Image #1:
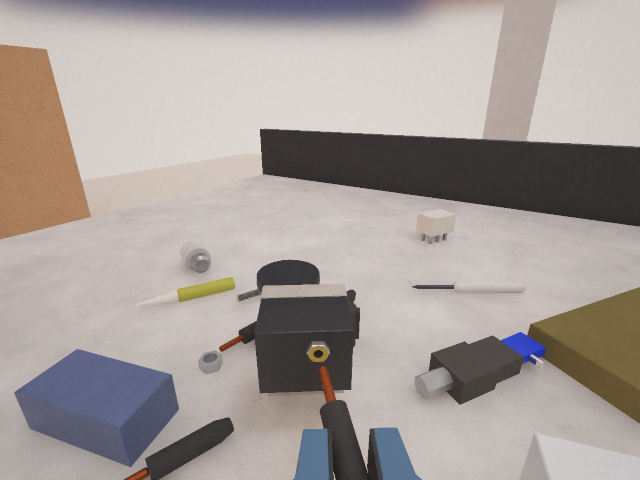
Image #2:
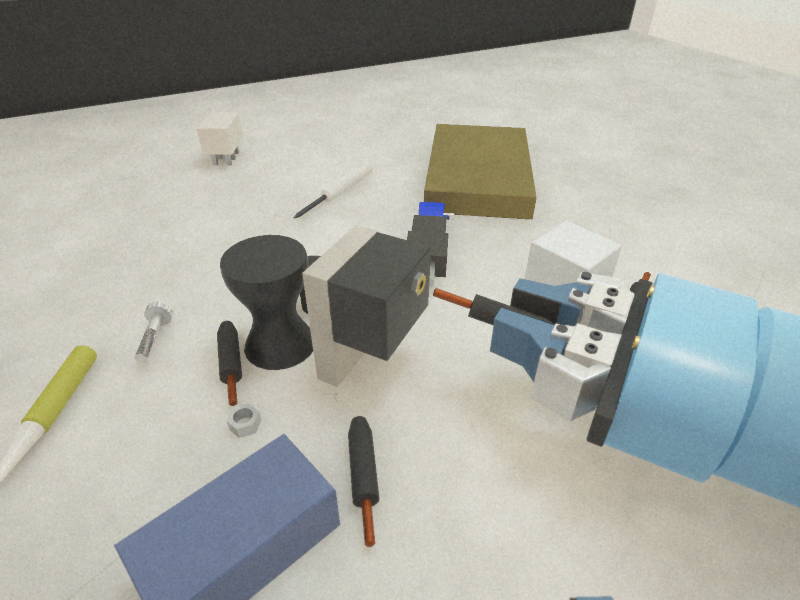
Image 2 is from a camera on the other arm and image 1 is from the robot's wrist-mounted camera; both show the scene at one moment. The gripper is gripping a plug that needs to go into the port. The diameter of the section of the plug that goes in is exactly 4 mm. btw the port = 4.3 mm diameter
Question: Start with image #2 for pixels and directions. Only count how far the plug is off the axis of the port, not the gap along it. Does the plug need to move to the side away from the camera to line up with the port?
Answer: No
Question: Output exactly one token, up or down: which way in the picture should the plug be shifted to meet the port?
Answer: up
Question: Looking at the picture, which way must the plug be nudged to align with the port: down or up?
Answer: Up
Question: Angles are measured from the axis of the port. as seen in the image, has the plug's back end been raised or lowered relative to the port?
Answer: it's been lowered.
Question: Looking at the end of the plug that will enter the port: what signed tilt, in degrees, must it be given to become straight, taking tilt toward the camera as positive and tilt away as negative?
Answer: -16°
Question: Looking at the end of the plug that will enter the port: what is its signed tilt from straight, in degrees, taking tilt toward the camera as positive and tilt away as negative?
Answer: 16°
